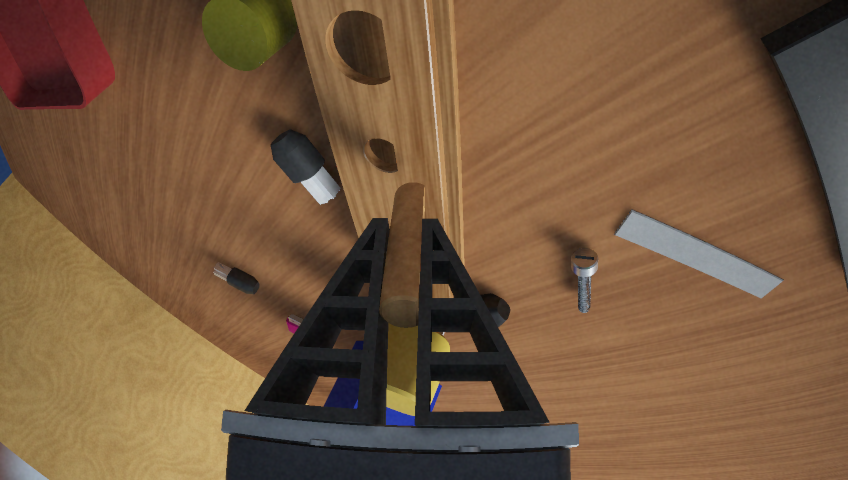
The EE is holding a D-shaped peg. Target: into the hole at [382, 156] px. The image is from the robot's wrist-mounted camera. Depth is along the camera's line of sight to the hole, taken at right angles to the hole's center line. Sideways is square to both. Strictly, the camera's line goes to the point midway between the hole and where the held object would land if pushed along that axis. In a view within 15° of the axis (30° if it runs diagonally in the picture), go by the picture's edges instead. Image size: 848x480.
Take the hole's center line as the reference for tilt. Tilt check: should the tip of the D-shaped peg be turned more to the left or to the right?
right
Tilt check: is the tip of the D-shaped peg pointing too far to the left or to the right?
left
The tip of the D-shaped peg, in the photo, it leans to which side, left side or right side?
left
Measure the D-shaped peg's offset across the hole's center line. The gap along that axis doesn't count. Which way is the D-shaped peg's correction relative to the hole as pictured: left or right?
Left
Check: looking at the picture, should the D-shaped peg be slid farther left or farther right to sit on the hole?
Farther left
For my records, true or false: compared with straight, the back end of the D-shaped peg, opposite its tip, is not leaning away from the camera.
True
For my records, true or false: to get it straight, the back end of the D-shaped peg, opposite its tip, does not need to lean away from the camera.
False
